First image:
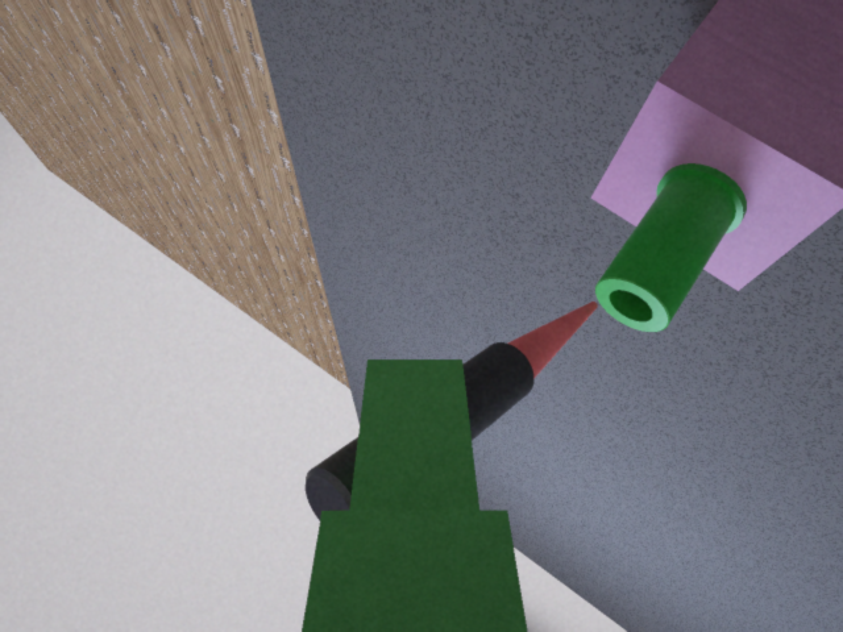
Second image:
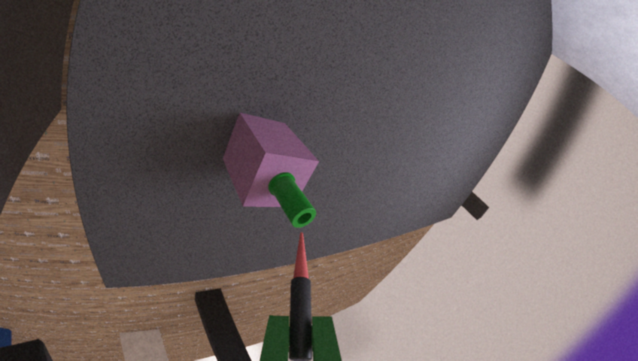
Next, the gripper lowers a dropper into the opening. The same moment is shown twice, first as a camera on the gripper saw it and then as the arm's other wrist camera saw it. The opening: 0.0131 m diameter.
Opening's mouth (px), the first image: (630, 306)
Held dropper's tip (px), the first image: (593, 305)
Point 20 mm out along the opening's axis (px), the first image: (594, 360)
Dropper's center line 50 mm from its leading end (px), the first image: (488, 385)
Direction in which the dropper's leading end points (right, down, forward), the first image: [0.64, -0.37, 0.67]
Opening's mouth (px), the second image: (304, 218)
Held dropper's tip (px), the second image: (301, 233)
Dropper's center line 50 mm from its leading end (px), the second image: (300, 291)
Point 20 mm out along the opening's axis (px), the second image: (316, 237)
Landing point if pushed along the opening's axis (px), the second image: (296, 226)
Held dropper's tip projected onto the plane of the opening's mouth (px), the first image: (608, 284)

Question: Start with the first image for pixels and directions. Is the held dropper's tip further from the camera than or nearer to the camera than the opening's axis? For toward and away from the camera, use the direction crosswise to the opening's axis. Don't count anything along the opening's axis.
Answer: Nearer

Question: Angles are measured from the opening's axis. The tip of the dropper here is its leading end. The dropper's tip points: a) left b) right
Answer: b

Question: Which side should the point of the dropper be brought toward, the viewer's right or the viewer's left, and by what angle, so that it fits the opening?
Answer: The viewer's left, 10°

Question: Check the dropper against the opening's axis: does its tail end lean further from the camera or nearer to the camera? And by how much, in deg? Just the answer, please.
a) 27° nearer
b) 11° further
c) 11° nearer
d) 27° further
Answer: a

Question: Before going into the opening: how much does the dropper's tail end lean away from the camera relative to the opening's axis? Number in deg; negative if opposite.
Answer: -27

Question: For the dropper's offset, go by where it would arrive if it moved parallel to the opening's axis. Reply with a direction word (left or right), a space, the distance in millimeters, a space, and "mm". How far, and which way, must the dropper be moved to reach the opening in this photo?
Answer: right 8.4 mm

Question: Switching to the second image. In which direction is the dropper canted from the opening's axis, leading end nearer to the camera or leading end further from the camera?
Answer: Further

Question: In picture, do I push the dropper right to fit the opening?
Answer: Yes

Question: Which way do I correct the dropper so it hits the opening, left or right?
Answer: right
